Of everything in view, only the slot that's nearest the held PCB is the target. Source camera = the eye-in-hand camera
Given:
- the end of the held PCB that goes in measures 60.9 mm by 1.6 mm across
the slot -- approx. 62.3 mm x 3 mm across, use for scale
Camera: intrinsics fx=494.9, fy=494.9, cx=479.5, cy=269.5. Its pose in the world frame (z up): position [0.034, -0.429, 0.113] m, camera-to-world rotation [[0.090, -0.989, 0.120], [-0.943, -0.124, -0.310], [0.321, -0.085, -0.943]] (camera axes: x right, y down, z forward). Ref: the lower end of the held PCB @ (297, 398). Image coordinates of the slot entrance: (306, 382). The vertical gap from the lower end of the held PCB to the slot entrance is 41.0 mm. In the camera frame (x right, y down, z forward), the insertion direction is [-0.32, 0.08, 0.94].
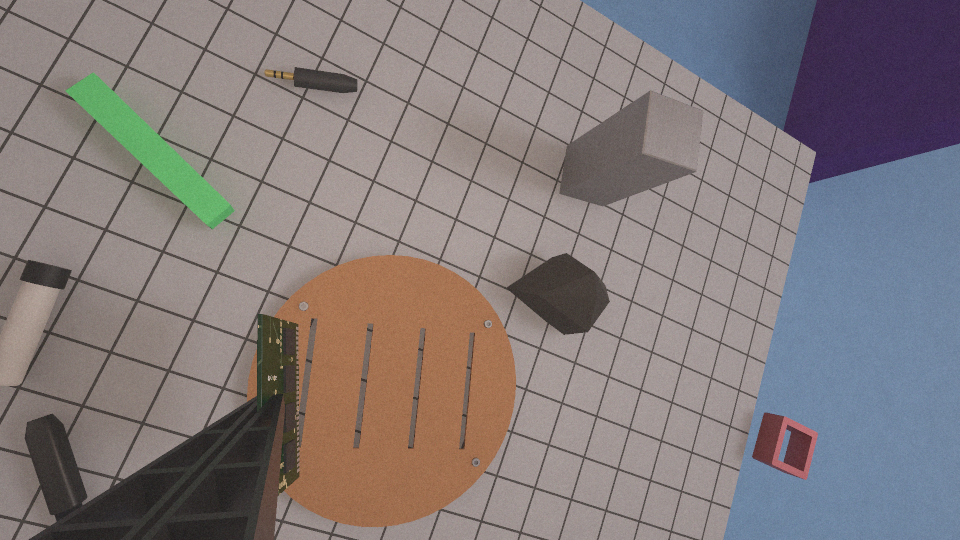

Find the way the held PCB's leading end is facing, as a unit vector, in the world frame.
[-0.07, -0.23, -0.97]
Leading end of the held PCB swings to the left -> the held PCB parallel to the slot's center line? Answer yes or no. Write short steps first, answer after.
Leading end at (297, 398)
30 mm back along its center line: (274, 404)
If it were straight, that would be at (294, 412)
The difference has a component of 20.4 px to the left
At about 3.06 px/mm, that's 20.4 / 3.06 = 6.7 mm
Its rear end leans asin(6.7 / 30) = 13° that way, so its leading end points to the right
Final answer: yes
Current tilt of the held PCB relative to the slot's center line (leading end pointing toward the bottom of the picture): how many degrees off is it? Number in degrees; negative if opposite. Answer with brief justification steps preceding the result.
Leading end at (297, 398)
30 mm back along its center line: (274, 404)
If it were straight, that would be at (294, 412)
The difference has a component of 7.9 px toward the top of the picture
At about 2.91 px/mm, that's 7.9 / 2.91 = 2.7 mm
Its rear end leans asin(2.7 / 30) = 5° that way, so its leading end points toward the bottom of the picture
Final answer: 5
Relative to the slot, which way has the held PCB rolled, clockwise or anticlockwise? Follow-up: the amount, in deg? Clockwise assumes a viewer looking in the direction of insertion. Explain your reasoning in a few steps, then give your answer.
Across its leading end, its midline runs from (296, 326) to (297, 474)
Matched to the slot, that would run from (307, 326) to (286, 474)
So it's rolled about 8° anticlockwise
Final answer: anticlockwise, 8 degrees
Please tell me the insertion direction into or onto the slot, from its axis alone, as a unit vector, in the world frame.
[0.00, 0.00, -1.00]
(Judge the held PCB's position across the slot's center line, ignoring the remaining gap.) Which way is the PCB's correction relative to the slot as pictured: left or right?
Right
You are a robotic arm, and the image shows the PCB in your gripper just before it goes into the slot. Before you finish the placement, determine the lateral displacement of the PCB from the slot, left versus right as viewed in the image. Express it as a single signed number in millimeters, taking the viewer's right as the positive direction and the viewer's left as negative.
-3.1 mm
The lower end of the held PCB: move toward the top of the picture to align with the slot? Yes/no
yes
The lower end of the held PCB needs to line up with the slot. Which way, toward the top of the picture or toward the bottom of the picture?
up
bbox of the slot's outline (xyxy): [294, 318, 317, 447]
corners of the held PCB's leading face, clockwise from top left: (294, 326), (298, 326), (299, 473), (295, 474)
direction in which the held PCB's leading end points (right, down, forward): [-0.10, 0.18, 0.98]
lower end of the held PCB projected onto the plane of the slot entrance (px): (299, 385)
